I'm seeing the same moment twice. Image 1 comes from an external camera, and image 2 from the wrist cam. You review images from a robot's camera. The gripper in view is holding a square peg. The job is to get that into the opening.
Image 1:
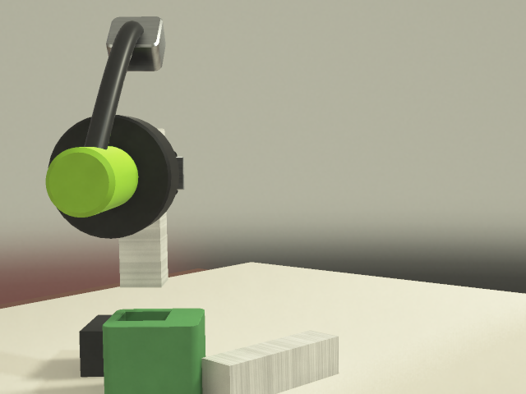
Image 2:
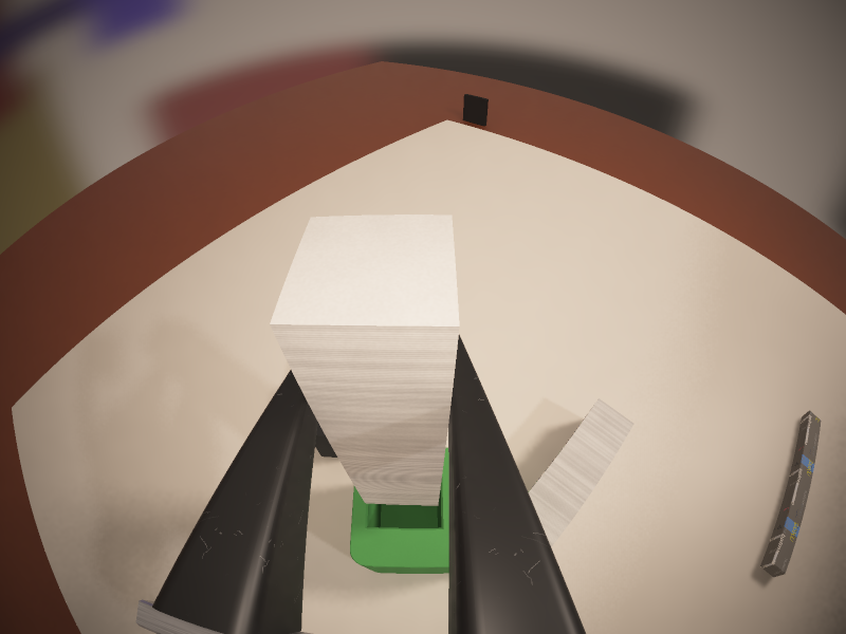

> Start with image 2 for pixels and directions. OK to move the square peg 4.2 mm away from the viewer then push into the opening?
Not yet. That move goes the wrong way. Move the square peg 4.2 mm toward the viewer. Then push it straight in.
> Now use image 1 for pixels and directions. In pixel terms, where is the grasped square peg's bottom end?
(144, 284)
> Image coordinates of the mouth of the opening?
(144, 315)
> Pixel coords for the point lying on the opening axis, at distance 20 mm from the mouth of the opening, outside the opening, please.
(143, 290)
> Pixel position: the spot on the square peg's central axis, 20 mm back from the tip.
(144, 259)
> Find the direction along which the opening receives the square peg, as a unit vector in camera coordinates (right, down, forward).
[0.02, 1.00, 0.07]
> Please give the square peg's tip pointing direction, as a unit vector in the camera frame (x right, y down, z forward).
[0.02, 1.00, 0.07]
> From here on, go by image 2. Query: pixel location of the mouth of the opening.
(404, 493)
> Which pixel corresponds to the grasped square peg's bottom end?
(402, 471)
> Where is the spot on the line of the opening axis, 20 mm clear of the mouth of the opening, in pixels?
(402, 482)
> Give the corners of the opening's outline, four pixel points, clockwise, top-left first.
(370, 459), (440, 460), (441, 527), (366, 526)
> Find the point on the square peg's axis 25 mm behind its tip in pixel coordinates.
(399, 452)
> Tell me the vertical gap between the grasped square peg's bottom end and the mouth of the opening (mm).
24.9
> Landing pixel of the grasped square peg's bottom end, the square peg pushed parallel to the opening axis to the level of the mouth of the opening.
(405, 485)
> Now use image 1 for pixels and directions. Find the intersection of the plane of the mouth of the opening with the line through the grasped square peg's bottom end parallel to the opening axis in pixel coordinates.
(145, 314)
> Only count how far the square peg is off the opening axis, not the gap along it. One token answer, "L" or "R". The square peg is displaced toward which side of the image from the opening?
R
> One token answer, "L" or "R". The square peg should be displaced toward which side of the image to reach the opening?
L
